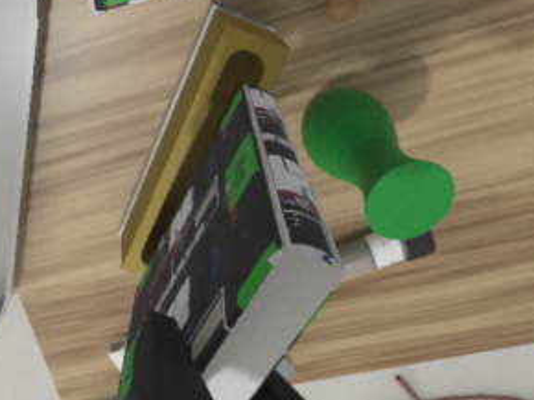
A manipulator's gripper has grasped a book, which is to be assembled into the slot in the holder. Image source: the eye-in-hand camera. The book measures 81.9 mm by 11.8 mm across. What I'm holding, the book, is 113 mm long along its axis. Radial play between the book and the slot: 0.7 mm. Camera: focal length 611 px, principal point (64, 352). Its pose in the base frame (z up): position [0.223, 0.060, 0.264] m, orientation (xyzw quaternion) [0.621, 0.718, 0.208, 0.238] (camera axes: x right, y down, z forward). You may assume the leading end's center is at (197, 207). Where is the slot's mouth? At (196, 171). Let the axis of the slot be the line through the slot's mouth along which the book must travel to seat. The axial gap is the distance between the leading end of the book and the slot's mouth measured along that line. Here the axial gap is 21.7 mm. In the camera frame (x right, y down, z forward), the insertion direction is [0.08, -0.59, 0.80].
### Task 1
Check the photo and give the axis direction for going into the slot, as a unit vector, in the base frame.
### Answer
[0.00, 0.00, -1.00]
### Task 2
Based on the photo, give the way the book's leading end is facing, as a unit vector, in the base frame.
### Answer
[0.01, 0.10, -1.00]
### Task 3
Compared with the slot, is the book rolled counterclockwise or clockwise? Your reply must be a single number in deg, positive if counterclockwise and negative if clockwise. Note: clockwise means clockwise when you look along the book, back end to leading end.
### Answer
-2
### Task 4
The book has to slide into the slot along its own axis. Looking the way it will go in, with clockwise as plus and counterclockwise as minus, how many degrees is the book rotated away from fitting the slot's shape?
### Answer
+2°
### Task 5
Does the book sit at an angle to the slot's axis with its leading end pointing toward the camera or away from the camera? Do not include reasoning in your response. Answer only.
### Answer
Away
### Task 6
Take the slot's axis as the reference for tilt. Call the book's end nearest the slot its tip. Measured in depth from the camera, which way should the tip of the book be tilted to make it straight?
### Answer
Toward the camera
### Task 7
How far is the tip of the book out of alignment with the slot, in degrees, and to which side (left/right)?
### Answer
5 degrees, right
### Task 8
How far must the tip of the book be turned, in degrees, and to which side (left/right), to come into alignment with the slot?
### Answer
5 degrees, left
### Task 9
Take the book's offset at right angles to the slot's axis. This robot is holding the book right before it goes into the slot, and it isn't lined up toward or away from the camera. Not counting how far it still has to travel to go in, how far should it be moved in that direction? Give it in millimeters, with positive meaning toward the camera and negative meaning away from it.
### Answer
+3.7 mm
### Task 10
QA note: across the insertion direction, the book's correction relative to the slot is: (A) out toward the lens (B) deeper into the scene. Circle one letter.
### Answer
A
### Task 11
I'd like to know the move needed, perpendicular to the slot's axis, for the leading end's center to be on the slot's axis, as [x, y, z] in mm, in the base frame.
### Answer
[-4.4, 0.6, 0.0]
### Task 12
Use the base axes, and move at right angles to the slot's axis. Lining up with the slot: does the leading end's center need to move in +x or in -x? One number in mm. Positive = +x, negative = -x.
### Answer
-4.4
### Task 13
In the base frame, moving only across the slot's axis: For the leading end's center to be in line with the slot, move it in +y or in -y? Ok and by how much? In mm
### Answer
+y, 0.6 mm
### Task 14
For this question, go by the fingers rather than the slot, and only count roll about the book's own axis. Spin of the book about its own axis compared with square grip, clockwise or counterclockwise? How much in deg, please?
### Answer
0°
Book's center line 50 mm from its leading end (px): (195, 276)
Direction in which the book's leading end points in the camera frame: [0.18, -0.57, 0.80]
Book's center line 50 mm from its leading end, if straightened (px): (213, 281)
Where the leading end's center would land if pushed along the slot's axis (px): (191, 183)
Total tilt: 6°
